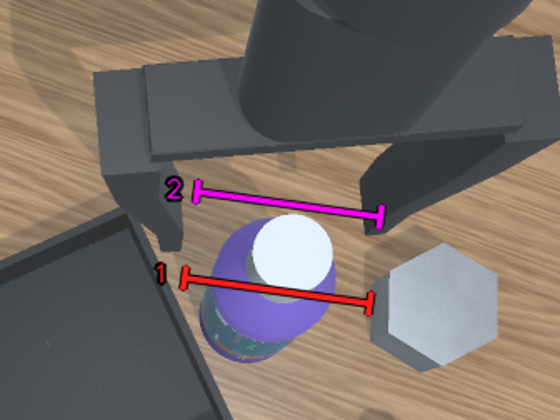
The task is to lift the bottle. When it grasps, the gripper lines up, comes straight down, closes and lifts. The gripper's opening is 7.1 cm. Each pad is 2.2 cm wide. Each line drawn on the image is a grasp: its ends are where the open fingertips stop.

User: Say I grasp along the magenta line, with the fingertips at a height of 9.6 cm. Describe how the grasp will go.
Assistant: It slips out as the fingers close.
